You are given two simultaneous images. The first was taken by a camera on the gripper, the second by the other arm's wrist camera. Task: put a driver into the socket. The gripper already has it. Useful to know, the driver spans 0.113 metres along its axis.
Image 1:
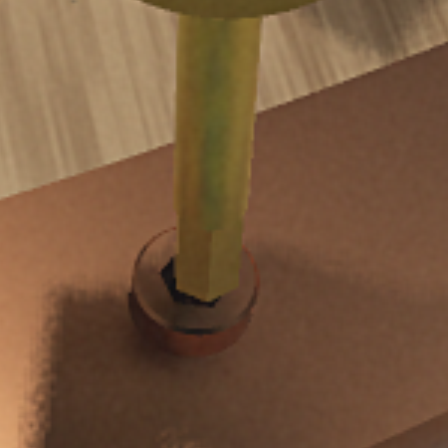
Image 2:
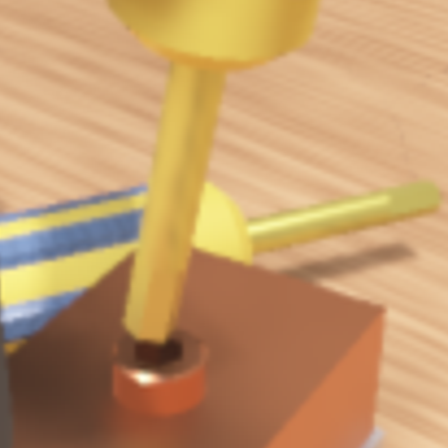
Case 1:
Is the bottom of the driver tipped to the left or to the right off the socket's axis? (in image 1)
Right
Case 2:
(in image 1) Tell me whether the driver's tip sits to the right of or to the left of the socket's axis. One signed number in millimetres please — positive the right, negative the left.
0.7
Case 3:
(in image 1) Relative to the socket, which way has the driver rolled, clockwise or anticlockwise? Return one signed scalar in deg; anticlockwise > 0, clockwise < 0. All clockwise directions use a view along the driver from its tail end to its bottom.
-24
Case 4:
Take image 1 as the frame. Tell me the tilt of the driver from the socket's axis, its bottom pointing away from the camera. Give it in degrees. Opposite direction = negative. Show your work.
If it were straight, the driver would be seen about 27° from end-on
It's seen about 36° from end-on
Its tail end leans 36 - 27 = 9° further from the camera, so its bottom points nearer to the camera
Final answer: -9
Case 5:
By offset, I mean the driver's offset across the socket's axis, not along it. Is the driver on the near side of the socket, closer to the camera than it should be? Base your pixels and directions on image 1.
Yes
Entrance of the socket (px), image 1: (196, 276)
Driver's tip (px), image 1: (206, 276)
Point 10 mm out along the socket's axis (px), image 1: (209, 220)
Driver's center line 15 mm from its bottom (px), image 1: (212, 160)
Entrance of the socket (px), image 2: (159, 350)
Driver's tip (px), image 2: (149, 327)
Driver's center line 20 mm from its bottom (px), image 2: (177, 179)
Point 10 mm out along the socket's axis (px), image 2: (159, 274)
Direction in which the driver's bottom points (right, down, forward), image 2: [-0.16, 0.77, 0.62]
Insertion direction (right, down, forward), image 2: [-0.01, 0.83, 0.56]
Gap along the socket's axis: 2.6 mm
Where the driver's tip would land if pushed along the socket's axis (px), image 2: (149, 347)
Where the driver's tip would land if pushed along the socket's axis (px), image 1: (202, 290)
